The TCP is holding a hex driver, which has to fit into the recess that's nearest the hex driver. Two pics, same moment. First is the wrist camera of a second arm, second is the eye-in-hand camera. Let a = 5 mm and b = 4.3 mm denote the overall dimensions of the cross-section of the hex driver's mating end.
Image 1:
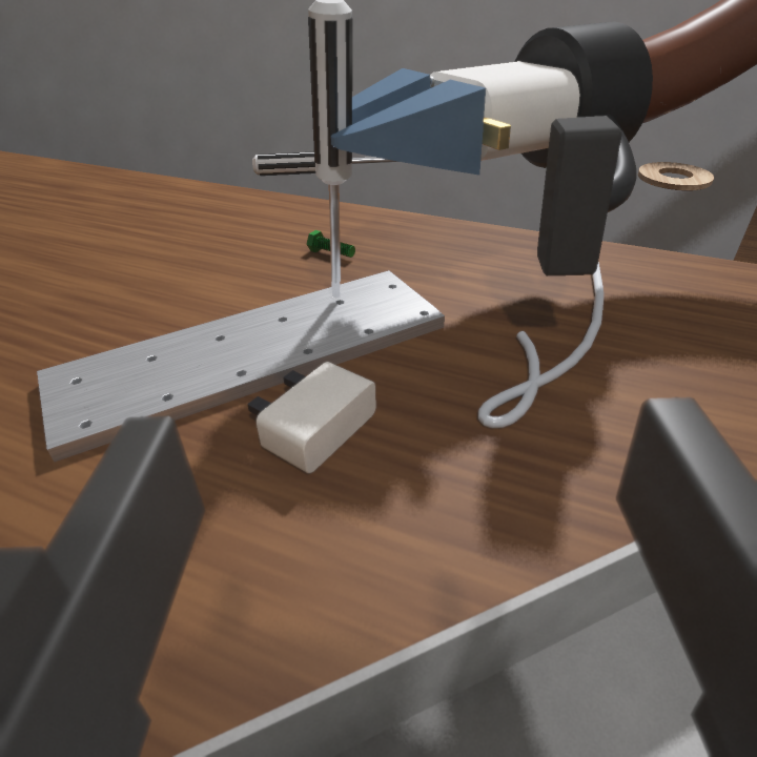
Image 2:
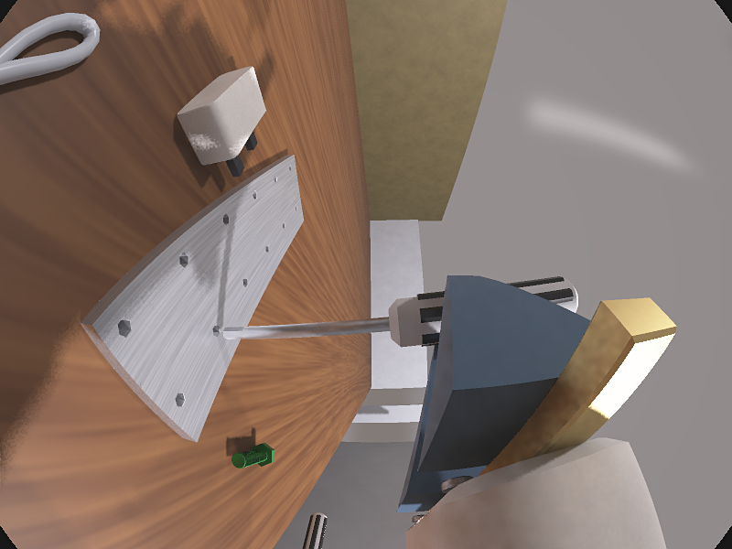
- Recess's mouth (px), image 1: (339, 302)
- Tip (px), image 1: (336, 295)
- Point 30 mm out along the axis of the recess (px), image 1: (336, 252)
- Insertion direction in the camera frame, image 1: [0.02, 0.78, 0.63]
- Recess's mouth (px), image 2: (216, 330)
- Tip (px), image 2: (225, 333)
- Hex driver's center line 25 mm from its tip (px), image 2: (279, 331)
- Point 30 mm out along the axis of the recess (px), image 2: (283, 334)
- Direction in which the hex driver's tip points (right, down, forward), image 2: [-0.99, 0.11, 0.12]
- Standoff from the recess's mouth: 3.4 mm
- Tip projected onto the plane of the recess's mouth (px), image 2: (219, 332)
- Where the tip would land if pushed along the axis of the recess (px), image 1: (336, 300)
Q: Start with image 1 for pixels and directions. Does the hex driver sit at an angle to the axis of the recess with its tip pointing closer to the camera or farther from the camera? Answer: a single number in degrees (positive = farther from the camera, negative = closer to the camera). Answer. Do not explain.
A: 5
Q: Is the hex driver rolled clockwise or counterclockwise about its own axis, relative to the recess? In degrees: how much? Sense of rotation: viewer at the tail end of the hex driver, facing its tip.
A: Unclear from this view: probably between 17° clockwise and 11° counterclockwise. A closer look or another angle would help.
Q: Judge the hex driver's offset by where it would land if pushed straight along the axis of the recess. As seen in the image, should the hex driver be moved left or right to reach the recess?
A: Right
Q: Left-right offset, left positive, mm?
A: 1.6 mm
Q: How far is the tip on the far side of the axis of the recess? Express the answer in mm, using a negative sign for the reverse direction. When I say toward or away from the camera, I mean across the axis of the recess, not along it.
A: 1.6
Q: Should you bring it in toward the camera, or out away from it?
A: In toward the camera
